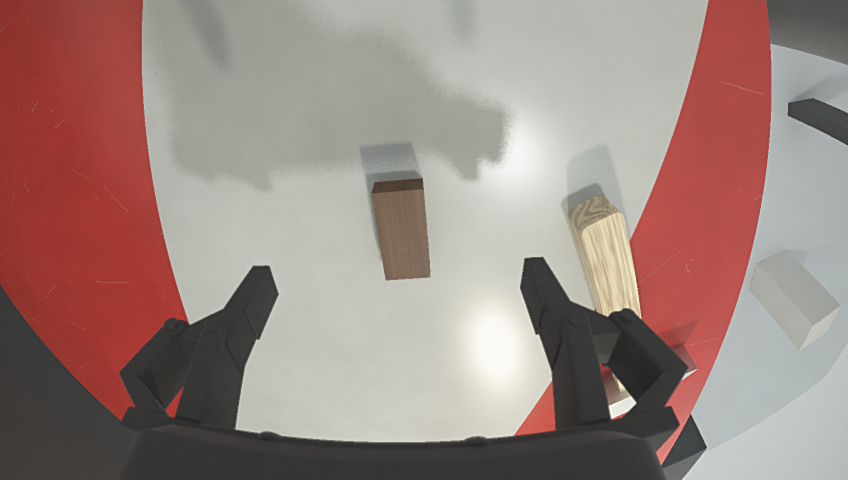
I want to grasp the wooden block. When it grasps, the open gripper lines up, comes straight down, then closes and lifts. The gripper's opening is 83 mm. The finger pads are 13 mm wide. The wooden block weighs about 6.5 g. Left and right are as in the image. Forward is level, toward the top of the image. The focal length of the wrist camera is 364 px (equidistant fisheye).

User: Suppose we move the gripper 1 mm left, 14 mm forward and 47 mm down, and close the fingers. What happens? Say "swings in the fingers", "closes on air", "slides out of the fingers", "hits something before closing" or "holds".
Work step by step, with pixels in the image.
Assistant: Open fingertips: [302, 185] and [497, 177]
Their height above the table: 5 mm
Way in: clear.
The fingers overlap it by 7 mm from their tips.
Width at the pads: 20 mm
Once gripped, the pads press on it head-on.
Weight: about 6.5 g
Center of mass: [403, 231], 21 mm horizontally from the middle of where it's gripped
The pads can hold that.
Answer: holds

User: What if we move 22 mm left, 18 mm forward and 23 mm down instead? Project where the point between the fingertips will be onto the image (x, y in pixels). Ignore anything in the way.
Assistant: [334, 198]
